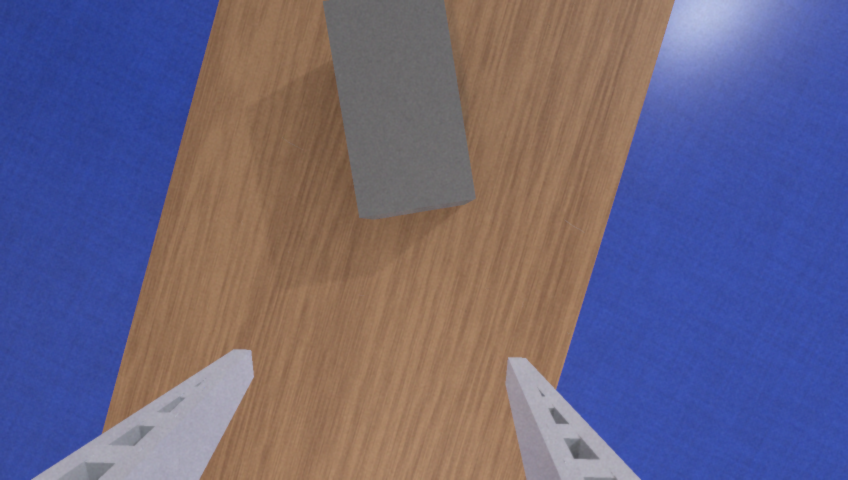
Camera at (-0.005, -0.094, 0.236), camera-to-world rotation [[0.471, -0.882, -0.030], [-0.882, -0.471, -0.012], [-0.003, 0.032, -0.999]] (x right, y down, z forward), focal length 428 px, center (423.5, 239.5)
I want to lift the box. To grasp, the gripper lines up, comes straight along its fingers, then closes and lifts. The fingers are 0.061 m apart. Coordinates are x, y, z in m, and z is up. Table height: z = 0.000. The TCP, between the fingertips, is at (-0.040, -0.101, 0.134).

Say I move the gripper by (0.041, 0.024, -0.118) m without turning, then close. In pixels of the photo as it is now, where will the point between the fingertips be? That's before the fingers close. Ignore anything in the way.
(400, 199)

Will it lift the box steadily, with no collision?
No.
